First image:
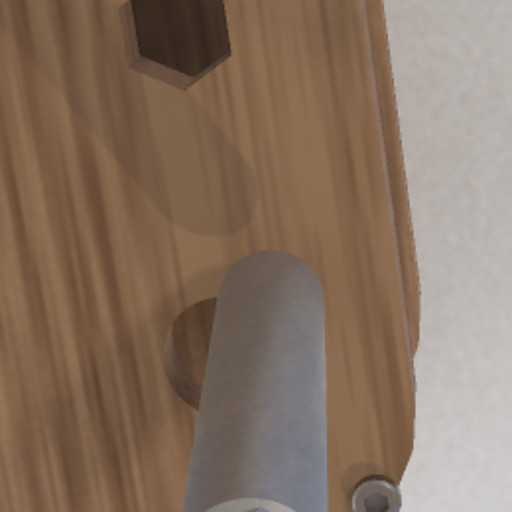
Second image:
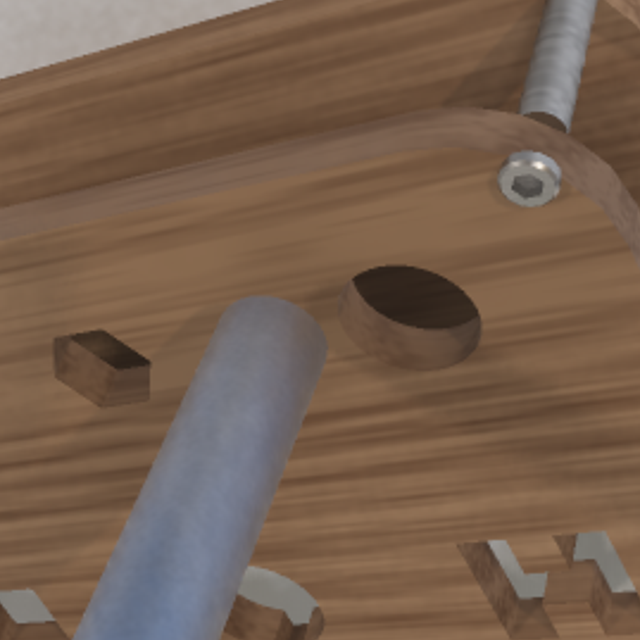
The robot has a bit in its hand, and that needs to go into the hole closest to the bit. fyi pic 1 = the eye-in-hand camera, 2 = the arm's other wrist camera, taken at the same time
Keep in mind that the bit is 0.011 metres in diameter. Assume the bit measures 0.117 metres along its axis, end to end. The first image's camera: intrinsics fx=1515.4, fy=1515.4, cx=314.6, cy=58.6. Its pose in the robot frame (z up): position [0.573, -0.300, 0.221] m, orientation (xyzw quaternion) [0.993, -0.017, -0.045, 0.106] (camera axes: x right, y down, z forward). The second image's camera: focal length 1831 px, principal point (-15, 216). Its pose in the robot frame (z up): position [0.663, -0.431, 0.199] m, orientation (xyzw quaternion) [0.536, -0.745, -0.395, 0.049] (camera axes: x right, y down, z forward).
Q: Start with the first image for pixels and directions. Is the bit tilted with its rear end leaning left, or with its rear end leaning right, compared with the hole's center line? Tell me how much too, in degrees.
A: right, 5 deg
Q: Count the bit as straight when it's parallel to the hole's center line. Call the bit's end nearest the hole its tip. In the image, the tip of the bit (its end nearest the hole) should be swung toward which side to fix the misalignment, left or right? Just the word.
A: right
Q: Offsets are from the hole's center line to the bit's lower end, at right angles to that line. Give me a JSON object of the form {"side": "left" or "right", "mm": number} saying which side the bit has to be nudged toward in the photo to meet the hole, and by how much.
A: {"side": "left", "mm": 2}
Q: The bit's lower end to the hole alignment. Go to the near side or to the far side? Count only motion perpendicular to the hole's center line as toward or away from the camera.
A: far side
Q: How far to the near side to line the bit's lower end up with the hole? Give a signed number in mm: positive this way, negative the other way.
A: -12
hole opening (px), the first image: (226, 358)
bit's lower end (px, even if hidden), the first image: (271, 296)
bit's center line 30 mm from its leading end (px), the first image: (261, 429)
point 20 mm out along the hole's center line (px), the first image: (197, 441)
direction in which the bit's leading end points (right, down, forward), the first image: [0.00, -0.22, 0.98]
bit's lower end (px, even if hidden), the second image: (275, 333)
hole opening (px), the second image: (408, 319)
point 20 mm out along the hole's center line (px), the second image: (366, 466)
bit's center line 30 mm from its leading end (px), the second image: (184, 548)
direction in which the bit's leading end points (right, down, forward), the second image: [0.38, -0.57, 0.73]
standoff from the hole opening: 8 mm
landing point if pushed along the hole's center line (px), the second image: (293, 281)
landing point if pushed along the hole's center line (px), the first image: (279, 270)
